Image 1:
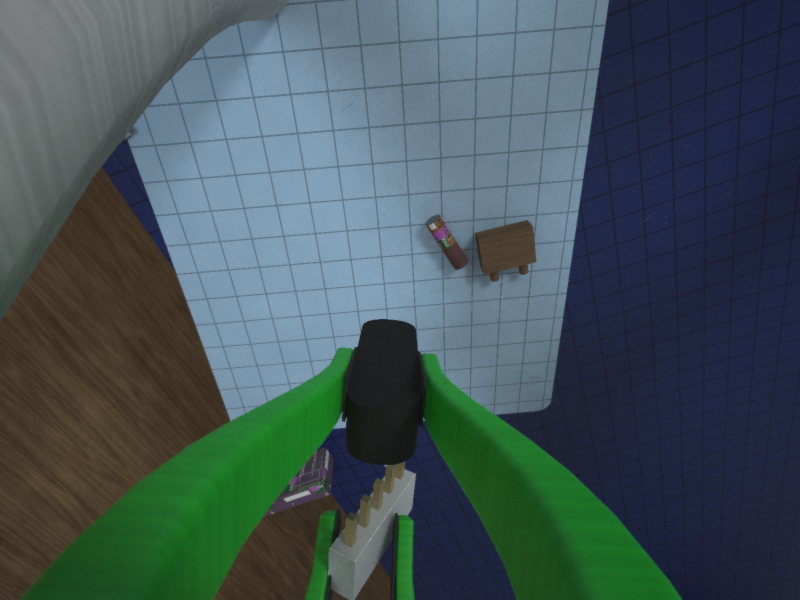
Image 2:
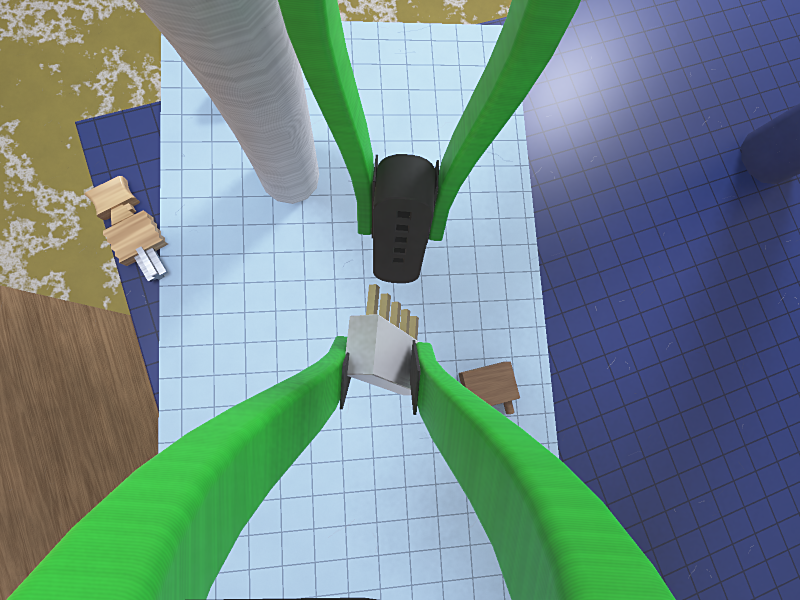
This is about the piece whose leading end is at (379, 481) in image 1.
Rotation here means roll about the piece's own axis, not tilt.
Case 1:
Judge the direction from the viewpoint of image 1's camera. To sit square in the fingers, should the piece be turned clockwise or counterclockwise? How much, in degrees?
counterclockwise, 26°
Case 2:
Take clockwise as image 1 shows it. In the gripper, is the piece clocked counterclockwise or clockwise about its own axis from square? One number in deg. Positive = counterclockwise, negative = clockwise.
-26
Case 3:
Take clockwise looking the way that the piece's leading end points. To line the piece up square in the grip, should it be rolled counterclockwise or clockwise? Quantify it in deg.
clockwise, 26°
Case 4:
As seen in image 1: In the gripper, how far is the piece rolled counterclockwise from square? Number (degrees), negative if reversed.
-26
